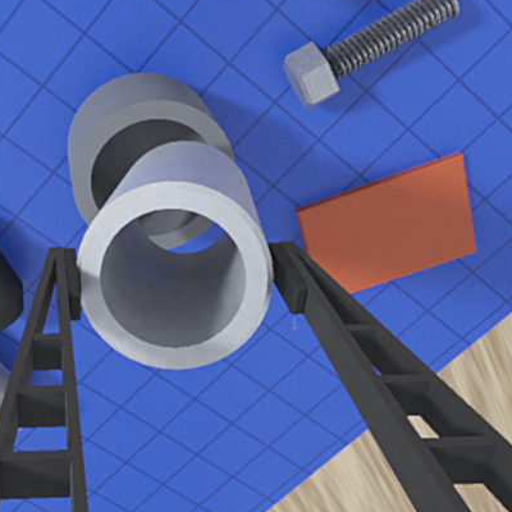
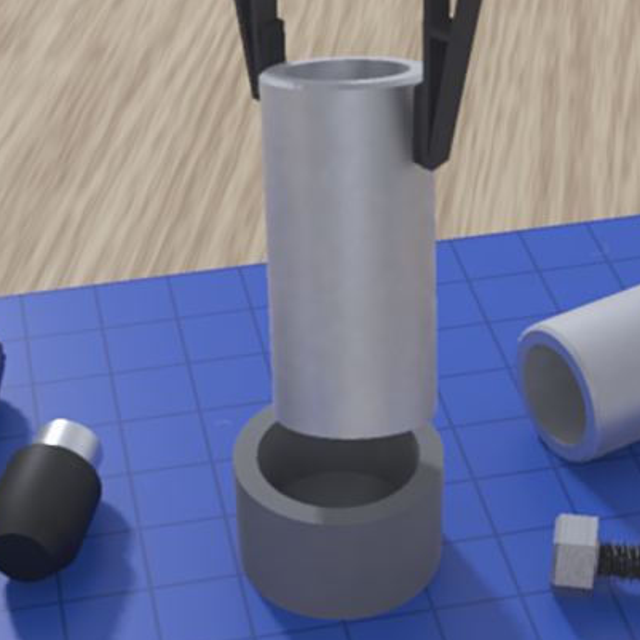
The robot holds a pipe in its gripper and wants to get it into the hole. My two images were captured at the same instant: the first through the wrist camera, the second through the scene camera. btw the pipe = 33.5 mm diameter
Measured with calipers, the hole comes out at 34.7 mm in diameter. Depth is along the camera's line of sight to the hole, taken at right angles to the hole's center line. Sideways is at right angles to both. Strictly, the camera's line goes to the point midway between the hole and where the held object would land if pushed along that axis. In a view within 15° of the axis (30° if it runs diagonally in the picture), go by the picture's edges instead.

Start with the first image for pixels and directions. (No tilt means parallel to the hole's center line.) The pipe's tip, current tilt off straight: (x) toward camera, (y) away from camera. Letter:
y

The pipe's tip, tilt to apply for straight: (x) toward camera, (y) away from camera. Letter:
x

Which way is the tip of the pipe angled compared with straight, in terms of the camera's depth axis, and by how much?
Away from the camera, 18°

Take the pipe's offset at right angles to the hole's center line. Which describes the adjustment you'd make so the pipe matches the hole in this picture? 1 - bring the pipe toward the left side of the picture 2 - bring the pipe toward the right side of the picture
1

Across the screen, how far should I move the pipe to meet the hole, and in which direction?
4.7 mm to the left

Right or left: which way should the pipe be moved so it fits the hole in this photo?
left

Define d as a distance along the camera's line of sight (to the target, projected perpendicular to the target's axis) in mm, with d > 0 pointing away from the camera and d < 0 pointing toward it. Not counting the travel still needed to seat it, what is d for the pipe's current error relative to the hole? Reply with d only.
3.2

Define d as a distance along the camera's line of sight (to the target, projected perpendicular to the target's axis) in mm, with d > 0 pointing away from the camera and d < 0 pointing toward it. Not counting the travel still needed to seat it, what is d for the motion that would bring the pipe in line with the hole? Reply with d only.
-3.2

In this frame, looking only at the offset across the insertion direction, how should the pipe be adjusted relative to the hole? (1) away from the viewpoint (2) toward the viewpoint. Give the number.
2

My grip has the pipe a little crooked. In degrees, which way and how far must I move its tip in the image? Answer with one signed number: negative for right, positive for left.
6°

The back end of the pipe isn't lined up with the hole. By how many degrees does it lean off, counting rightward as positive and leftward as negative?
-6°
